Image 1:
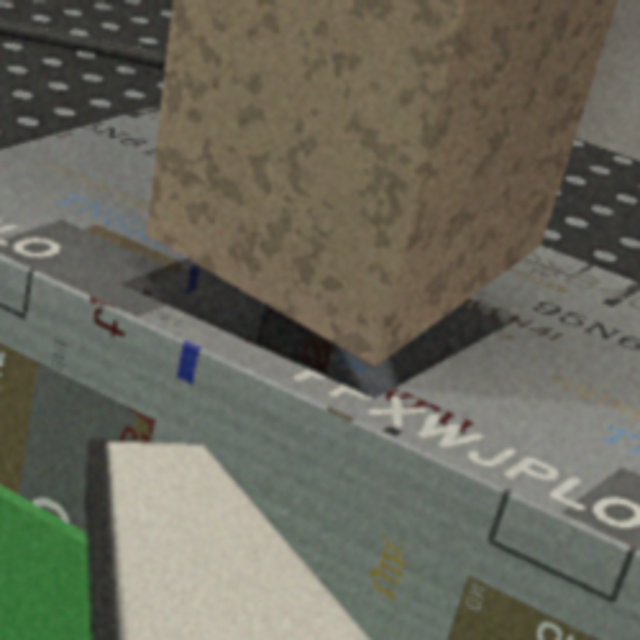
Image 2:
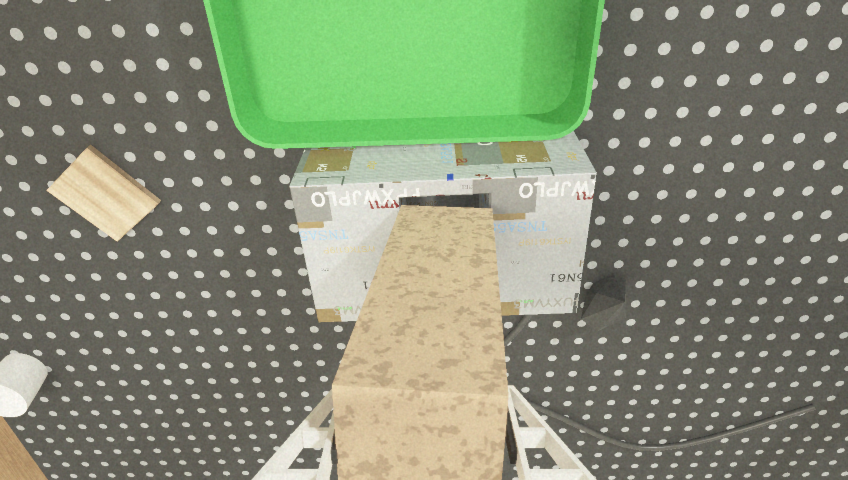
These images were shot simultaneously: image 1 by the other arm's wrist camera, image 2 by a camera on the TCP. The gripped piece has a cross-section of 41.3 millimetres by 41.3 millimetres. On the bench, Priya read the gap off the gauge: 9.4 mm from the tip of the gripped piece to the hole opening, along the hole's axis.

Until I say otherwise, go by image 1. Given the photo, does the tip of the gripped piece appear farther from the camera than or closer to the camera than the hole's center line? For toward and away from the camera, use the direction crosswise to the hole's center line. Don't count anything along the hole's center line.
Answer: Farther
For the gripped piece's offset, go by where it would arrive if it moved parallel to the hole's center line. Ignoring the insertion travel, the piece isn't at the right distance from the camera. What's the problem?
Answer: It's too far from the camera.
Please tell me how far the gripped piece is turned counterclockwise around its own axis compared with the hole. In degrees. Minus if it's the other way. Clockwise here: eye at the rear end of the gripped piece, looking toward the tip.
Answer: -3
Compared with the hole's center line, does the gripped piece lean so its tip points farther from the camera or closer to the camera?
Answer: Farther
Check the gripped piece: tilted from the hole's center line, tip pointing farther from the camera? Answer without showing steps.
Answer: Yes
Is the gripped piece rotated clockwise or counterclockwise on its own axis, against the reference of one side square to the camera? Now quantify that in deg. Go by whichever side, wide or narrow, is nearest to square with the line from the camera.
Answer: Clockwise, 30 degrees
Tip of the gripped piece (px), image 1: (344, 240)
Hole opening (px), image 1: (323, 301)
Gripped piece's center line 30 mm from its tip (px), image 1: (384, 52)
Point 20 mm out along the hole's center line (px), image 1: (355, 173)
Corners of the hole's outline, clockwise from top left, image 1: (129, 284), (282, 224), (511, 318), (372, 395)
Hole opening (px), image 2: (444, 234)
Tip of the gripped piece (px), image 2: (445, 248)
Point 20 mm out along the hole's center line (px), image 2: (446, 259)
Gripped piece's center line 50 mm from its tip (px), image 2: (438, 299)
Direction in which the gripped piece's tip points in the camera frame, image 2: [0.09, -0.38, 0.92]
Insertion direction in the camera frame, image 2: [0.00, -0.57, 0.82]
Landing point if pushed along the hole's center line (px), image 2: (444, 237)
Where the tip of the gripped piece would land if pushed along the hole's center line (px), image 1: (329, 299)
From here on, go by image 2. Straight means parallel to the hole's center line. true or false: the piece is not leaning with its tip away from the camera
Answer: false
